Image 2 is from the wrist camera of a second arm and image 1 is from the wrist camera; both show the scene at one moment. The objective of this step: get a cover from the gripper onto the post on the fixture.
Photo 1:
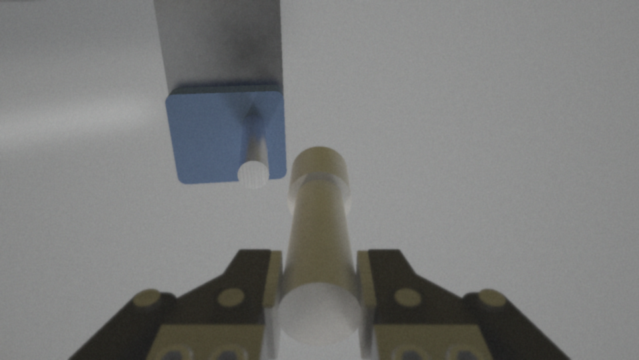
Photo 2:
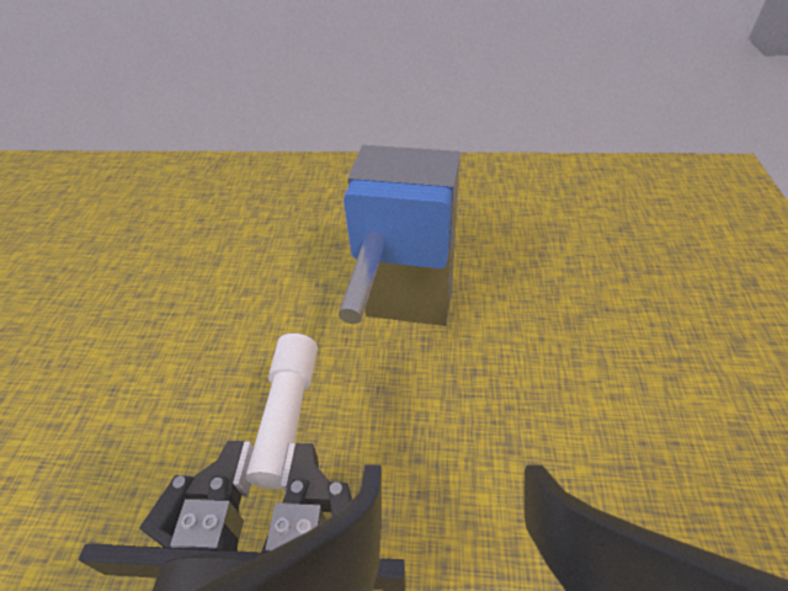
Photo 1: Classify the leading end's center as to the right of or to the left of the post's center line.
Right
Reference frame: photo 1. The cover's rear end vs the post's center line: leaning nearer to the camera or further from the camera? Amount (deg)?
1° nearer
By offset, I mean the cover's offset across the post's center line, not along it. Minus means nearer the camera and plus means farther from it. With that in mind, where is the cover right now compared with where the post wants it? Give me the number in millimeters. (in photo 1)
-5.1 mm
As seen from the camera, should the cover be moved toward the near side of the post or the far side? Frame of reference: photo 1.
far
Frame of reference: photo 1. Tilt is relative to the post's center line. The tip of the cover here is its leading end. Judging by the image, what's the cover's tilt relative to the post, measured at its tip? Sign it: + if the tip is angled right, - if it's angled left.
8°
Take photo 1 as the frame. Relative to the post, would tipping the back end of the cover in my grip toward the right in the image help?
Yes
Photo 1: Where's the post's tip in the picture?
[253, 175]
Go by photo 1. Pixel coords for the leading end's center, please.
[319, 172]
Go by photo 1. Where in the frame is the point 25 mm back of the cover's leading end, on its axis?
[319, 208]
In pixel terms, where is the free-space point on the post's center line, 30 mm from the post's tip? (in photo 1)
[252, 215]
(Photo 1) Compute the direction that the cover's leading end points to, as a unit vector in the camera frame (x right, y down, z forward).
[0.00, -0.44, 0.90]
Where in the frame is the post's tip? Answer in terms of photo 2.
[349, 316]
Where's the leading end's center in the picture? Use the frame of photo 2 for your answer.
[297, 345]
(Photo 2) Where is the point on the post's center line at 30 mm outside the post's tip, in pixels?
[333, 365]
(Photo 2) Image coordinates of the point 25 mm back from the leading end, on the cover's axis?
[287, 388]
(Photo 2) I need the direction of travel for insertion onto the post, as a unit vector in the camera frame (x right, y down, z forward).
[0.19, -0.73, 0.65]
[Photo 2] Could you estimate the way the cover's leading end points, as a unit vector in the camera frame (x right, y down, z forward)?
[0.06, -0.74, 0.67]
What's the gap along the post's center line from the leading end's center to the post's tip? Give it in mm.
16.3 mm
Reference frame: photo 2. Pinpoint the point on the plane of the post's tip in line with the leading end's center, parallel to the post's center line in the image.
[307, 320]
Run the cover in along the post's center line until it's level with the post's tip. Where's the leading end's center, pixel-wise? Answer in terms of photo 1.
[313, 154]
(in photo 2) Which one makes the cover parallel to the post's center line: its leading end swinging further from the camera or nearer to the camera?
Nearer
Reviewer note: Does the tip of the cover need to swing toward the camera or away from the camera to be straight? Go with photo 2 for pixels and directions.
The tip needs to swing 3° toward the camera.
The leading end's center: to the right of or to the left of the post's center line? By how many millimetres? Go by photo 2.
19.4 mm left
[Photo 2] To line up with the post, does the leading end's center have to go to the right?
Yes
